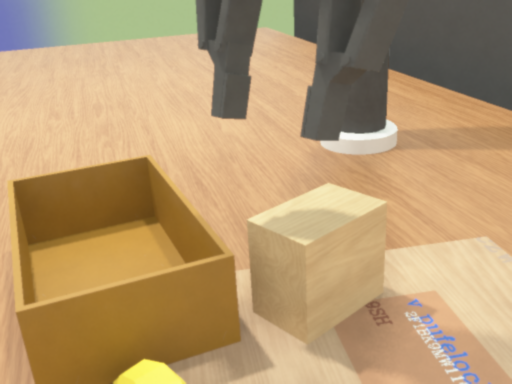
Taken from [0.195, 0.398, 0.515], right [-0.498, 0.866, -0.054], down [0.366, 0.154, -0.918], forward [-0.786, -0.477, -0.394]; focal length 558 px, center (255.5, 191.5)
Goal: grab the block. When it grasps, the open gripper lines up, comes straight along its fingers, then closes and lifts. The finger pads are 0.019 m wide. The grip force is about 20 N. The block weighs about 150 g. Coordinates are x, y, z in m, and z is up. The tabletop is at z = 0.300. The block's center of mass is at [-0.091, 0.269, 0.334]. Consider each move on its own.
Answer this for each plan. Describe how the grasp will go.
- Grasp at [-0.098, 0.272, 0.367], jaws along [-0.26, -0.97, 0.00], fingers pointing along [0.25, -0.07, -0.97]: It's held firmly, and lifts cleanly.
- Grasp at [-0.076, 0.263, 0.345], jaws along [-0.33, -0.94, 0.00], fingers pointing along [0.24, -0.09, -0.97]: It's held firmly, and lifts cleanly.
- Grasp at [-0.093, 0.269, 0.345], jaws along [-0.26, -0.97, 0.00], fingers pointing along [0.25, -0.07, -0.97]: It's held firmly, and lifts cleanly.
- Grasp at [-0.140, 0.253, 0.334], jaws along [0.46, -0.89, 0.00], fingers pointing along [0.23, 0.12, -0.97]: It slips out as the fingers close.
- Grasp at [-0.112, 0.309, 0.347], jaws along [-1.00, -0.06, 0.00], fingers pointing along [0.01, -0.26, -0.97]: A finger catches its edge, and pushes it aside.
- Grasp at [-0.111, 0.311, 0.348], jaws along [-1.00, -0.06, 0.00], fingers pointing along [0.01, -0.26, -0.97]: A finger catches its edge, and pushes it aside.
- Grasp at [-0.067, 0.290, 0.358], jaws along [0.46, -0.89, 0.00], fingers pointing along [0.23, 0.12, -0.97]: A finger hits the block on the way in.
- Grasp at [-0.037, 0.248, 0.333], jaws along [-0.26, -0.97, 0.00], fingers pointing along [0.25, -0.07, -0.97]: A finger hits the tray on the way in.
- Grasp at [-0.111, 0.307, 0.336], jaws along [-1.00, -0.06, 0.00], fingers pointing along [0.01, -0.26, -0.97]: It slips out as the fingers close.
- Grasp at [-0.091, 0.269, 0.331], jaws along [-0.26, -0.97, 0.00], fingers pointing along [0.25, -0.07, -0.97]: It's held firmly, and lifts cleanly.
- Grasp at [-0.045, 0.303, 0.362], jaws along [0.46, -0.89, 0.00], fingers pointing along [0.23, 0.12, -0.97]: The fingers miss it, and close on air.
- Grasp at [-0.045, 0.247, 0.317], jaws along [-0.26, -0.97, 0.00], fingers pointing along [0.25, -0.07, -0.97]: A finger hits the block on the way in.
